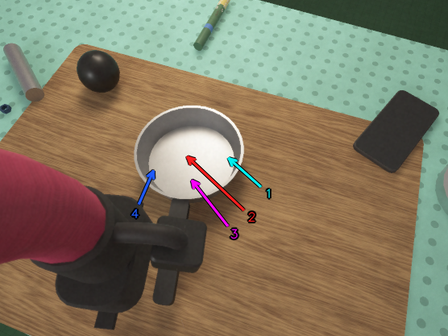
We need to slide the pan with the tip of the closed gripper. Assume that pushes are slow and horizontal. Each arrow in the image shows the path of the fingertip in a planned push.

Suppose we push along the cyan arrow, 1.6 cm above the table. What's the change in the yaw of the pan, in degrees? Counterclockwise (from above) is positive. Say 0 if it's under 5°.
15
